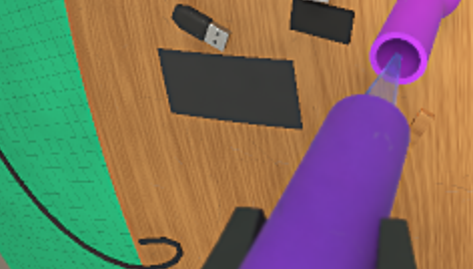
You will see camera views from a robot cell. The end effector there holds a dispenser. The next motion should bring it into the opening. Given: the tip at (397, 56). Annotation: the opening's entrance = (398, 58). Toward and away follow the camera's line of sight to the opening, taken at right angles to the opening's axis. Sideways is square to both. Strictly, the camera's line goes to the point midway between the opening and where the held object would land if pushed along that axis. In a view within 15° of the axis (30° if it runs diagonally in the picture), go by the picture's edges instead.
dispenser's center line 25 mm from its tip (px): (384, 90)
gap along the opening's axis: 0.2 mm
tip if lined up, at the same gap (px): (397, 59)
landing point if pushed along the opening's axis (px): (397, 56)
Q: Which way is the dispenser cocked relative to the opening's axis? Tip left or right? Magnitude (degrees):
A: 1° left
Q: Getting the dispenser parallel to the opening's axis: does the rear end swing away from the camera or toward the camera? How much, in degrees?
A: 4° away
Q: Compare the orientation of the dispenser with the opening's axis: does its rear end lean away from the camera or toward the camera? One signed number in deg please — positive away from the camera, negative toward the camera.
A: -4
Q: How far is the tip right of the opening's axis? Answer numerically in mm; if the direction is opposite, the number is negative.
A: -0.4
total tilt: 4°
